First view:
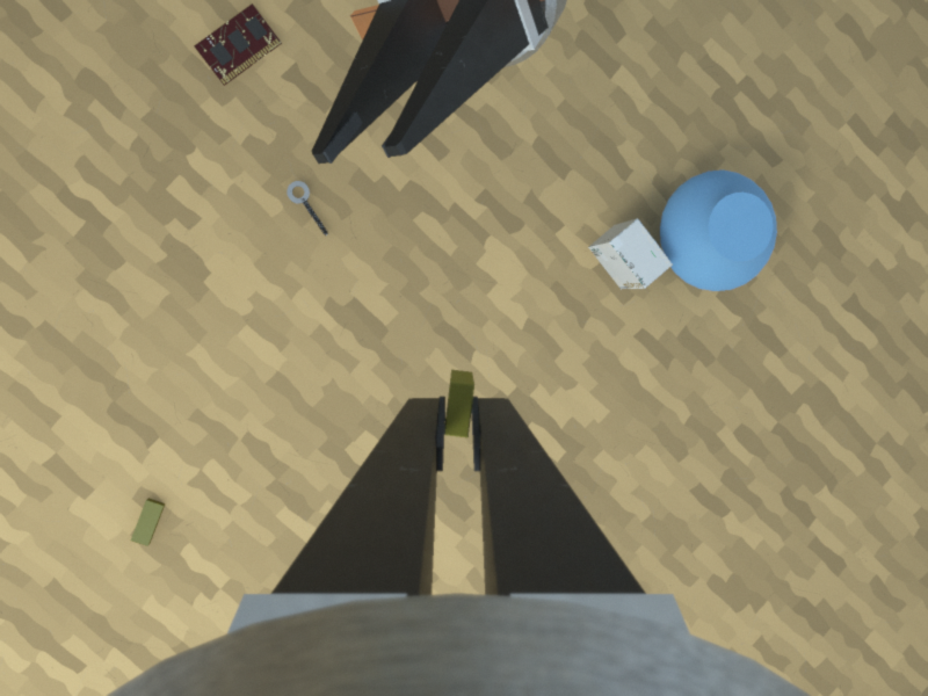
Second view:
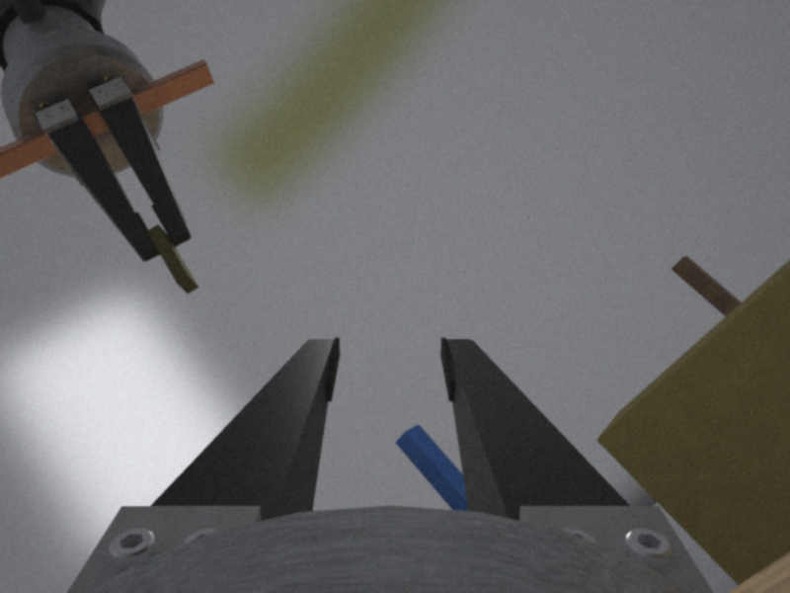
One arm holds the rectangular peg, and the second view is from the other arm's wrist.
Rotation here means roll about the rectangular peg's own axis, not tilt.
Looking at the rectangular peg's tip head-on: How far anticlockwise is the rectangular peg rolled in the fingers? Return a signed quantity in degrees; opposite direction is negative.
7

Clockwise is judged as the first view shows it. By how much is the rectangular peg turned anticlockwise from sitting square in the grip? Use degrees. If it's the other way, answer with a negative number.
-7

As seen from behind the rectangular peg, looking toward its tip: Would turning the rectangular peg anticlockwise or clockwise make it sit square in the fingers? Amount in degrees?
Anticlockwise, 7°
